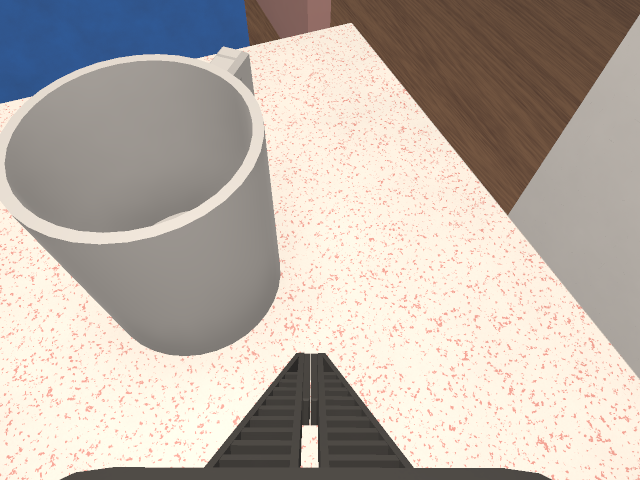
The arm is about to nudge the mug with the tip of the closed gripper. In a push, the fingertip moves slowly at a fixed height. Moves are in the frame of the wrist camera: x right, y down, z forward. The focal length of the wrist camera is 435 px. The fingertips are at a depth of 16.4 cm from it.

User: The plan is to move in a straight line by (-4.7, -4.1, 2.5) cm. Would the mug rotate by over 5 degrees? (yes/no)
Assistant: no

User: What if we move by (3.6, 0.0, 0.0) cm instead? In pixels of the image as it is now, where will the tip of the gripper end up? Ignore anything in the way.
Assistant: (404, 364)

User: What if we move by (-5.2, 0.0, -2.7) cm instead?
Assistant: (143, 388)

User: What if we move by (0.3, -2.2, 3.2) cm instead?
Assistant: (319, 294)

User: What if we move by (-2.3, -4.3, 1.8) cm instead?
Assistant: (256, 248)
